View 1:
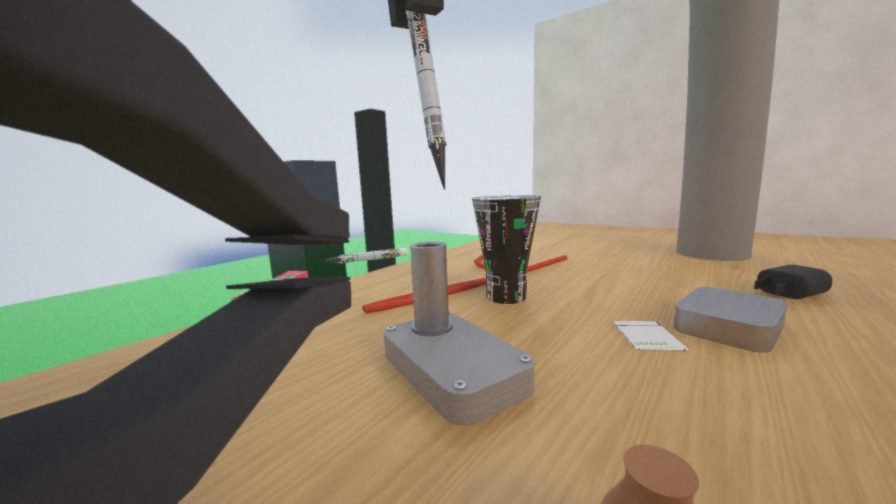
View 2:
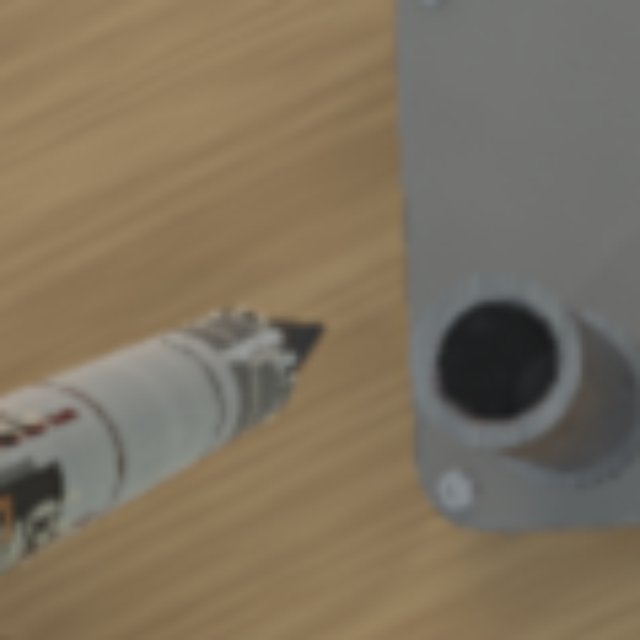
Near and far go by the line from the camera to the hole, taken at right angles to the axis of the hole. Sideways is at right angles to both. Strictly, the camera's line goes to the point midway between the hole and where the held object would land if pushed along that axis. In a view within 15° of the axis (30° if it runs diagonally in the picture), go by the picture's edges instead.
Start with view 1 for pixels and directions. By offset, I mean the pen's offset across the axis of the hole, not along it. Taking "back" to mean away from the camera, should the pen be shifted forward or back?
forward
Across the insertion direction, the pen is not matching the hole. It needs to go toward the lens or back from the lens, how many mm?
Toward the lens, 5 mm.
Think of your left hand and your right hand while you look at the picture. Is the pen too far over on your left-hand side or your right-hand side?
It's too far over on the right-hand side.
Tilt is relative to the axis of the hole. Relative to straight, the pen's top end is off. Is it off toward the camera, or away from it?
away
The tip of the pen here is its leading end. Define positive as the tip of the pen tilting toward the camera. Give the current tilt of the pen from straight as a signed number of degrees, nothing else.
13.9
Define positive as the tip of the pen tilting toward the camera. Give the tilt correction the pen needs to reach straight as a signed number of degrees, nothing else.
-13.9
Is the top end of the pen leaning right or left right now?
Left
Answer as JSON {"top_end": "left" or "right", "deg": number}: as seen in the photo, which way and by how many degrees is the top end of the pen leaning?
{"top_end": "left", "deg": 6.6}
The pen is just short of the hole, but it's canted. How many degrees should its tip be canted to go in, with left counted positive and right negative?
+6.6°
